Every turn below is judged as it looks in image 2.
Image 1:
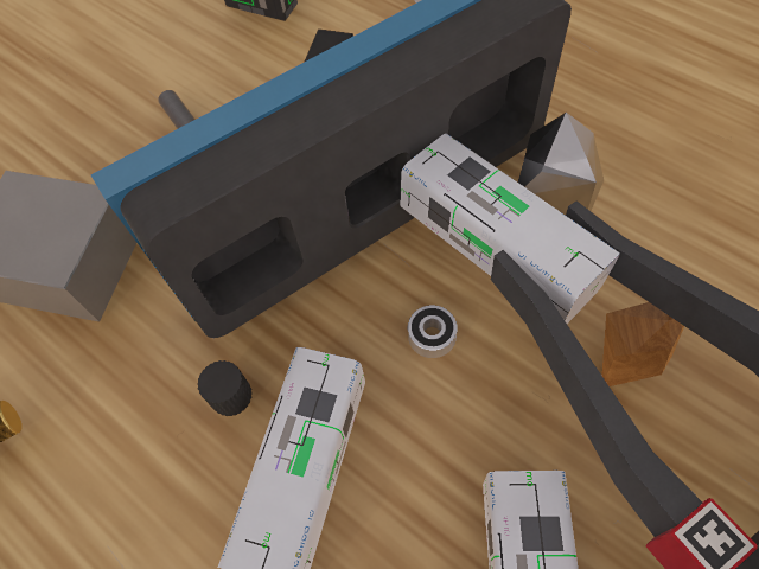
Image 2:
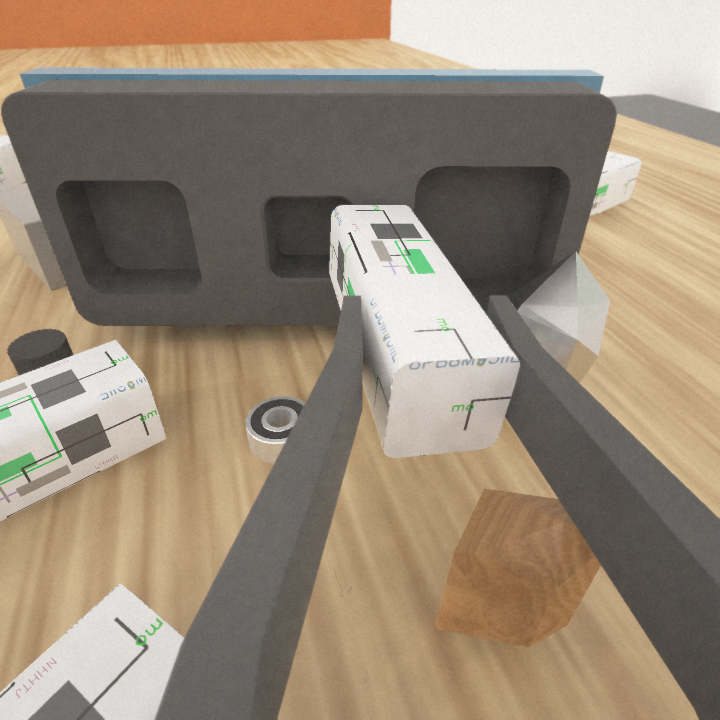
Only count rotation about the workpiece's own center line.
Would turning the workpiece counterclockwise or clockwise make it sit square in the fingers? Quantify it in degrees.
Counterclockwise, 3 deg
